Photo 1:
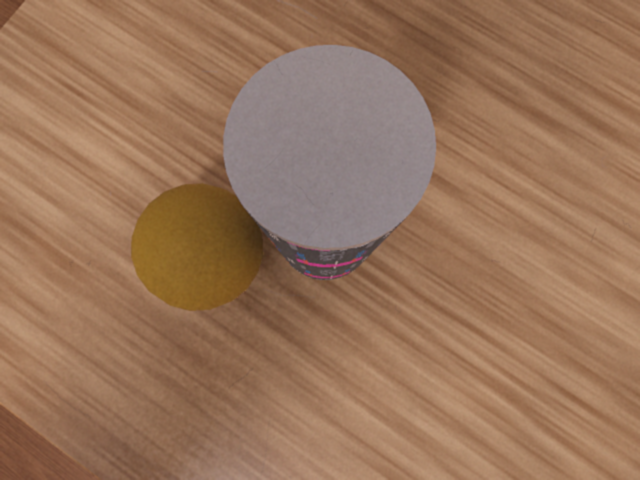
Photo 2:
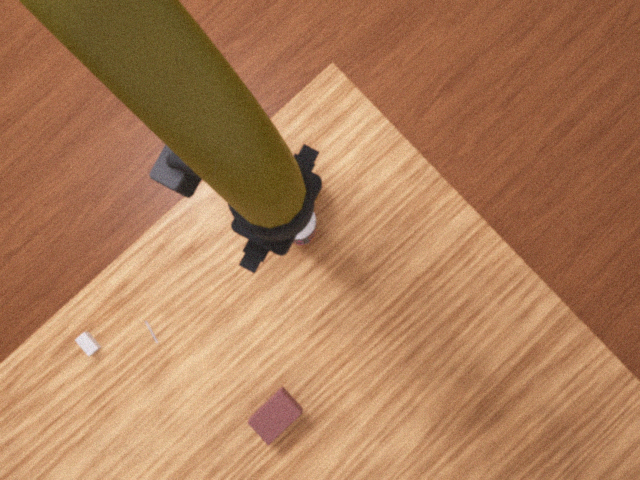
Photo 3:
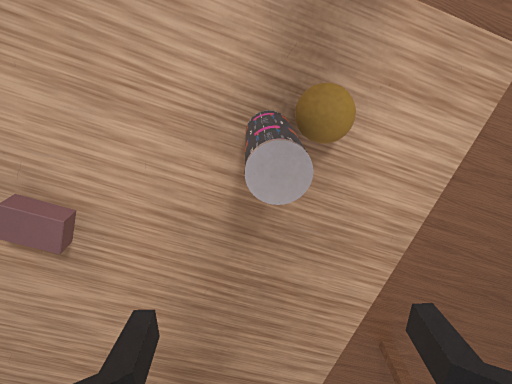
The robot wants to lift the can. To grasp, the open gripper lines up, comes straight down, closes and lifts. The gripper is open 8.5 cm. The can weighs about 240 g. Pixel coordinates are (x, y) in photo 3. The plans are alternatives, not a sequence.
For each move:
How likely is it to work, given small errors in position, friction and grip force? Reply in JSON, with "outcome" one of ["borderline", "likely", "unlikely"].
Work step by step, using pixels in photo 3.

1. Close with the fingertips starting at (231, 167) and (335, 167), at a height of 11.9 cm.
Way in: clear.
The fingers overlap it by 1.5 cm from their tips.
Width at the pads: 5.3 cm
Once gripped, the pads press on it head-on.
Weight: about 240 g
Center of mass: (272, 149), 0.1 cm horizontally from the middle of where it's gripped
The pads can hold that.
Answer: {"outcome": "likely"}

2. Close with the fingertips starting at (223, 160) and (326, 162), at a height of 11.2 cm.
Way in: clear.
The fingers overlap it by 2.2 cm from their tips.
Width at the pads: 5.2 cm
Once gripped, the pads press on it head-on.
Weight: about 240 g
Center of mass: (272, 149), 0.3 cm horizontally from the middle of where it's gripped
The pads can hold that.
Answer: {"outcome": "likely"}

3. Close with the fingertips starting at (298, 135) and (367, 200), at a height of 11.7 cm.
Way in: a finger hits the can at (297, 144).
Answer: {"outcome": "unlikely"}

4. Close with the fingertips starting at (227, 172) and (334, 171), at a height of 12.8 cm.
Way in: clear.
The fingers overlap it by 0.6 cm from their tips.
Width at the pads: 5.1 cm
Once gripped, the pads press on it head-on.
Weight: about 240 g
Center of mass: (272, 149), 0.1 cm horizontally from the middle of where it's gripped
The pads can hold that.
Answer: {"outcome": "likely"}

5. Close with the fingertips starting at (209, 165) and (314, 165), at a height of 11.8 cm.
Way in: clear.
The fingers overlap it by 1.6 cm from their tips.
Width at the pads: 5.3 cm
Once gripped, the pads press on it head-on.
Weight: about 240 g
Center of mass: (272, 149), 0.2 cm horizontally from the middle of where it's gripped
The pads can hold that.
Answer: {"outcome": "likely"}

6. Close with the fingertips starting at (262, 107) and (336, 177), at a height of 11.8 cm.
Way in: clear.
The fingers overlap it by 1.6 cm from their tips.
They only catch its edge, so the first finger pushes it aside.
Answer: {"outcome": "unlikely"}

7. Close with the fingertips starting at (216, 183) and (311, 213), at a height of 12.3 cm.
Way in: clear.
The fingers overlap it by 1.1 cm from their tips.
They meet a corner or a slope.
That's too steep for friction to hold.
Answer: {"outcome": "unlikely"}

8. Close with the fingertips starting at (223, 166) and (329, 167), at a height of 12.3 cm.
Way in: clear.
The fingers overlap it by 1.1 cm from their tips.
Width at the pads: 5.2 cm
Once gripped, the pads press on it head-on.
Weight: about 240 g
Center of mass: (272, 149), 0.2 cm horizontally from the middle of where it's gripped
The pads can hold that.
Answer: {"outcome": "likely"}
